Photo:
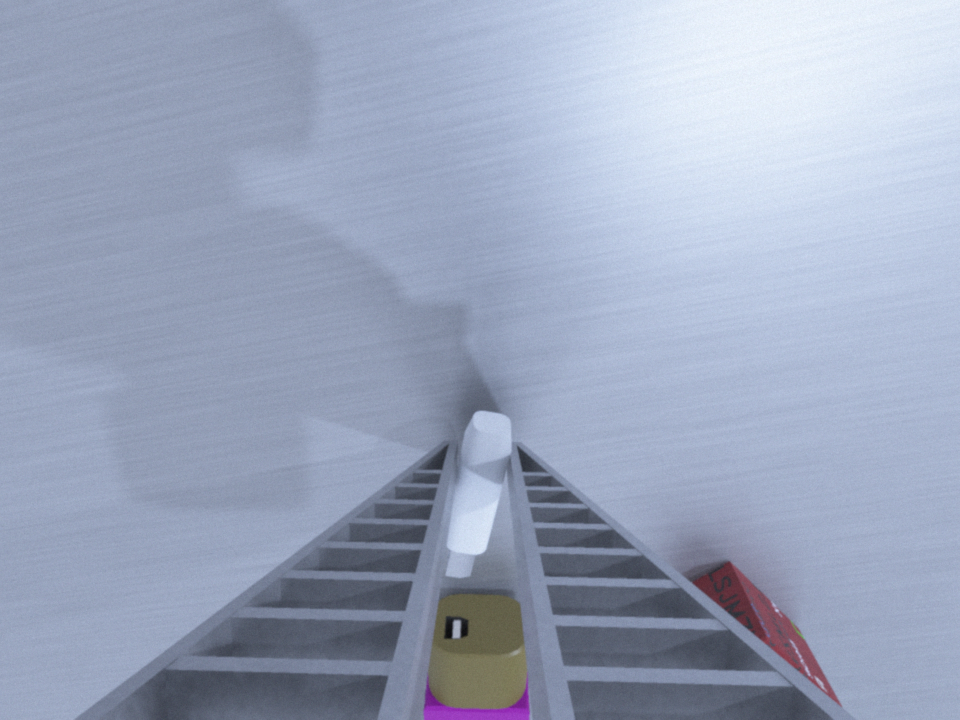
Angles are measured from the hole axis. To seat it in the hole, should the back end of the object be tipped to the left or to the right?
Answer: left
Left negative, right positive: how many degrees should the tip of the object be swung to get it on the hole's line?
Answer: 10°
